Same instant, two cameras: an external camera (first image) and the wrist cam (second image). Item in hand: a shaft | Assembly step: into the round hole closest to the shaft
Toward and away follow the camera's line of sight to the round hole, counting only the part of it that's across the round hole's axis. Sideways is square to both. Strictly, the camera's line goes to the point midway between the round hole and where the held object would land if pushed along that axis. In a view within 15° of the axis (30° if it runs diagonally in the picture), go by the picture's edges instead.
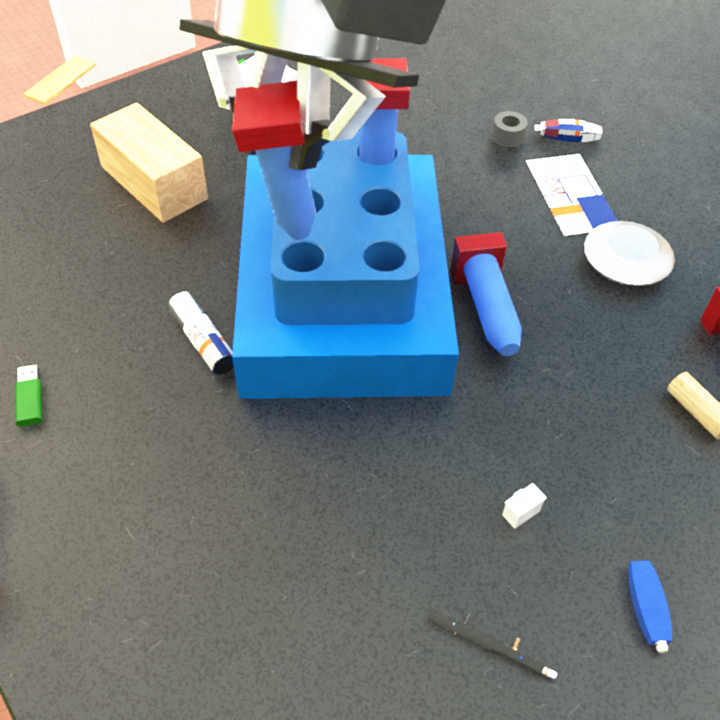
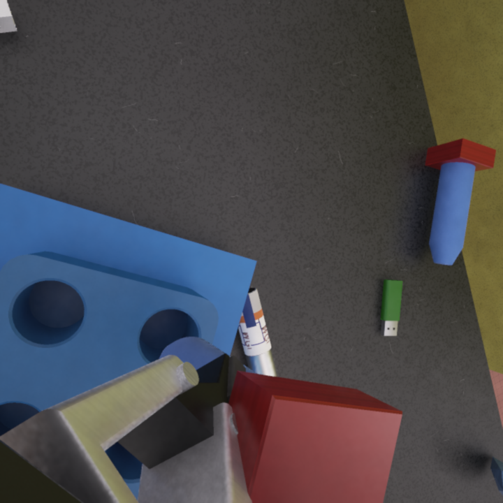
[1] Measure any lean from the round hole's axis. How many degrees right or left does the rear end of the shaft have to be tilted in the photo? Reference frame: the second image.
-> 7.8° left.
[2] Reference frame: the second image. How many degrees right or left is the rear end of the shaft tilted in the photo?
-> 7.8° right.
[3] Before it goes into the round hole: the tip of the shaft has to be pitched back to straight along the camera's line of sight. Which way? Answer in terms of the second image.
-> Away from the lens
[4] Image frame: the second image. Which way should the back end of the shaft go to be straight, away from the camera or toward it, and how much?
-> Toward the camera, 4.3 degrees.
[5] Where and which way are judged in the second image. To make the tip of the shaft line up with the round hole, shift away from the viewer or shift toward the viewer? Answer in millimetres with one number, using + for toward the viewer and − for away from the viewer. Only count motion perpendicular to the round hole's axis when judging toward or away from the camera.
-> 3.7
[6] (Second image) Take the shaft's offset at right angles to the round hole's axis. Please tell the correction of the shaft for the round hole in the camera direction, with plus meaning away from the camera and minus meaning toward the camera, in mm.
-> -3.7 mm
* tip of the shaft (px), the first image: (300,231)
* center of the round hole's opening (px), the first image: (303,255)
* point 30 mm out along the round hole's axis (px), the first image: (301,218)
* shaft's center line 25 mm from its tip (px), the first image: (292,201)
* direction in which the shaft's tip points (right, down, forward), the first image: [0.13, 0.58, 0.81]
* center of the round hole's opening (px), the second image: (170,338)
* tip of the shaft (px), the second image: (176,358)
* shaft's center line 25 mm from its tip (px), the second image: (198,379)
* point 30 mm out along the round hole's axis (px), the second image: (181,358)
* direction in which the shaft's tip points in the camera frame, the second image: [-0.47, -0.04, 0.88]
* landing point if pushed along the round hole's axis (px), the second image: (170,347)
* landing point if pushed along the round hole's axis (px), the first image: (301,251)
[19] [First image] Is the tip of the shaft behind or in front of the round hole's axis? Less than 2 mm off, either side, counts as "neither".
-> behind
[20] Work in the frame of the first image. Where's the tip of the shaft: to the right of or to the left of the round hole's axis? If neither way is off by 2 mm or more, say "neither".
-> neither
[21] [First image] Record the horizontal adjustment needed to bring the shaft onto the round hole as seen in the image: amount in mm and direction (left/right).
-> 1.2 mm right
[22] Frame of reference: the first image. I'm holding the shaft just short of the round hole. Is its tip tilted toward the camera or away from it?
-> Away from the camera.
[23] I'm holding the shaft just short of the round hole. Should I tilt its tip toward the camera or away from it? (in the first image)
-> Toward the camera.
